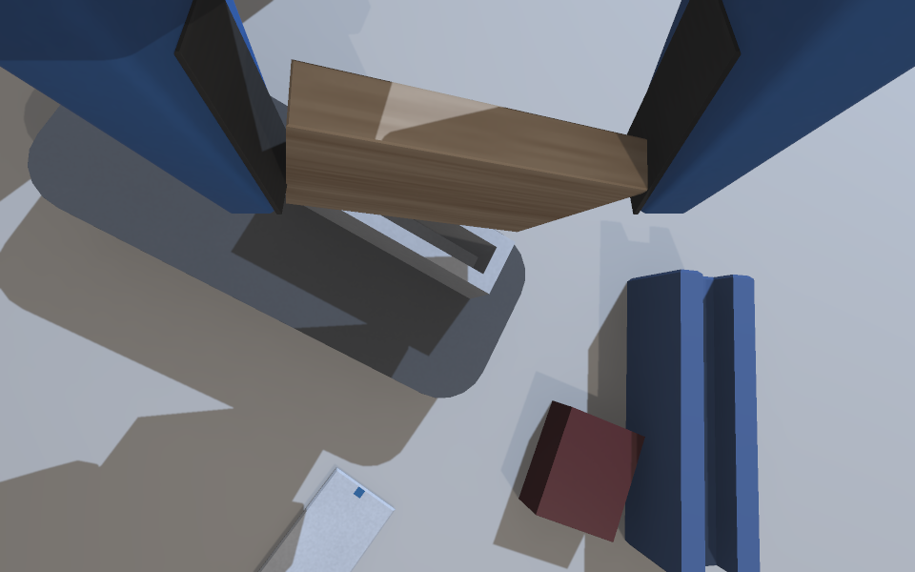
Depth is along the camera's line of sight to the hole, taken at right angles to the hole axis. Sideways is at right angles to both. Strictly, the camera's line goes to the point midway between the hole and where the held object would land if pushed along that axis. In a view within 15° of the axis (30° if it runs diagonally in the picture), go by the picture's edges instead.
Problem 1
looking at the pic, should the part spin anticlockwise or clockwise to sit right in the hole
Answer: clockwise
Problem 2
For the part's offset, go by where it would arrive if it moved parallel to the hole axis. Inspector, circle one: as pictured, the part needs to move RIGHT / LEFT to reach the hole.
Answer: Left
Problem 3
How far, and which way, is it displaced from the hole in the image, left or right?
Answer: 1 mm right
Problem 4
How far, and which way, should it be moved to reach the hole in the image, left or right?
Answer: 1 mm left
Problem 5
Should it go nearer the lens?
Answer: No
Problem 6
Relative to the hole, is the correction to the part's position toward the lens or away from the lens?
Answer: Away from the lens
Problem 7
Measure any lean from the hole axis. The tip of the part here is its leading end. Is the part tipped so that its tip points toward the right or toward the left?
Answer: Its tip points toward the left.
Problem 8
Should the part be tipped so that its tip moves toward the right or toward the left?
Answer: Its tip should move toward the right.
